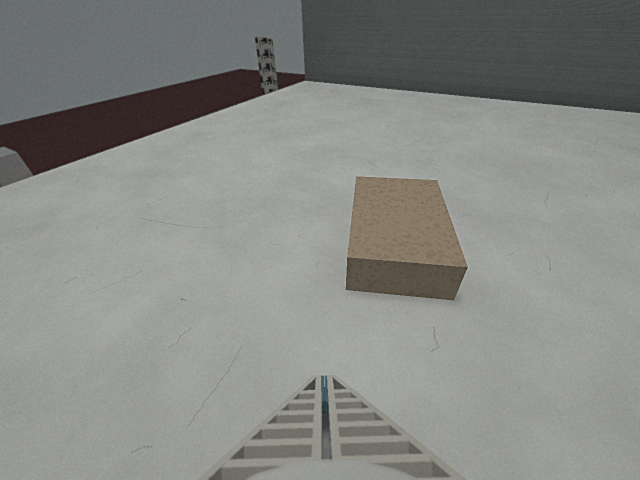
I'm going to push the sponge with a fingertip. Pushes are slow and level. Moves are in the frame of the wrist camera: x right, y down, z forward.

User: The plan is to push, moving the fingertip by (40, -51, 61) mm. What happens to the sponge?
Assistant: It slides along with almost no turn.

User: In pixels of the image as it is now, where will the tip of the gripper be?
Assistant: (381, 261)

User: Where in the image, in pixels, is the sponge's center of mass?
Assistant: (396, 228)

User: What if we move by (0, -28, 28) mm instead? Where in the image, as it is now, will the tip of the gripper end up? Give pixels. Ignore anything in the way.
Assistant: (323, 305)

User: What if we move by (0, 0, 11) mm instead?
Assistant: (323, 369)

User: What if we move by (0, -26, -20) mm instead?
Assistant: (325, 338)

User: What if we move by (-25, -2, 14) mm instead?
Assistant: (275, 362)
